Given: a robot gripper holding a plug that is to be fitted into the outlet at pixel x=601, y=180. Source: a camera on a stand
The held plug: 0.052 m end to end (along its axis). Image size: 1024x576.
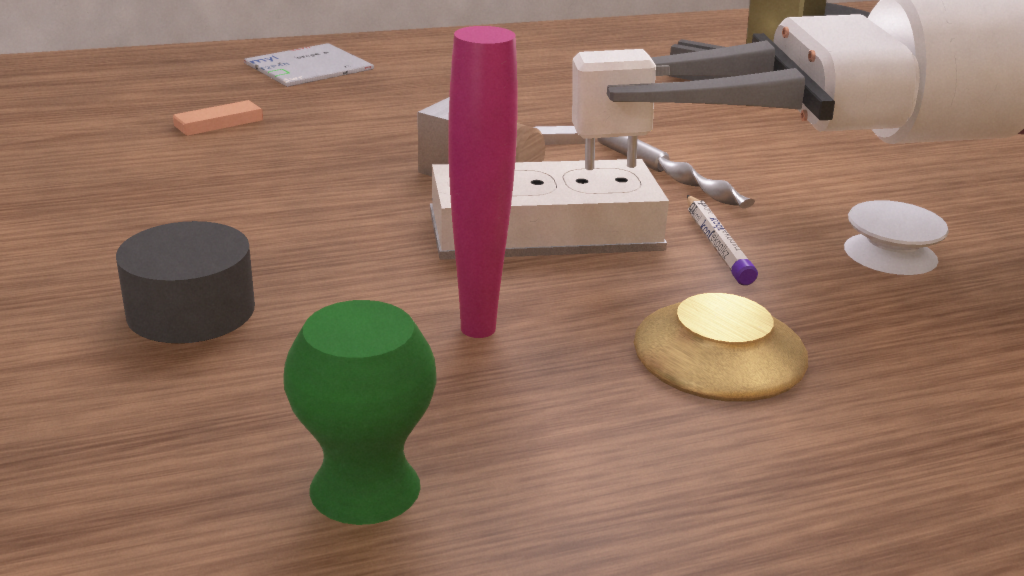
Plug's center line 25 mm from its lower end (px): (612, 115)
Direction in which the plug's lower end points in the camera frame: [0.02, 0.86, 0.50]
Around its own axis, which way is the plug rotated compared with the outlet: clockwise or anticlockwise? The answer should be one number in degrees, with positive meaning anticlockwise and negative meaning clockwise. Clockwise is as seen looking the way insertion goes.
-3
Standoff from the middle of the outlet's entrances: 14.8 mm
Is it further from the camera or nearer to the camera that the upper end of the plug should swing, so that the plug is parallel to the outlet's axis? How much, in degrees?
1° further
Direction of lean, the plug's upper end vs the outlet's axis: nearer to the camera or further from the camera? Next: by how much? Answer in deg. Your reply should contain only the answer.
1° nearer
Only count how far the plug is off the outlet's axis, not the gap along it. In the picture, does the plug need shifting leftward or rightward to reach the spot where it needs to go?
It needs shifting leftward.
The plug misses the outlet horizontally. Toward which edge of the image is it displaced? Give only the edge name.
right
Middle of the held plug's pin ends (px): (610, 167)
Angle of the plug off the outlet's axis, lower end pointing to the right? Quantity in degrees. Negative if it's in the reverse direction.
3
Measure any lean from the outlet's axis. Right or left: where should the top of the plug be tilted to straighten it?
right
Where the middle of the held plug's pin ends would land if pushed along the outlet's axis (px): (608, 197)
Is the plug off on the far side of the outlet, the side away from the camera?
No
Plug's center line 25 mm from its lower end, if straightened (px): (615, 114)
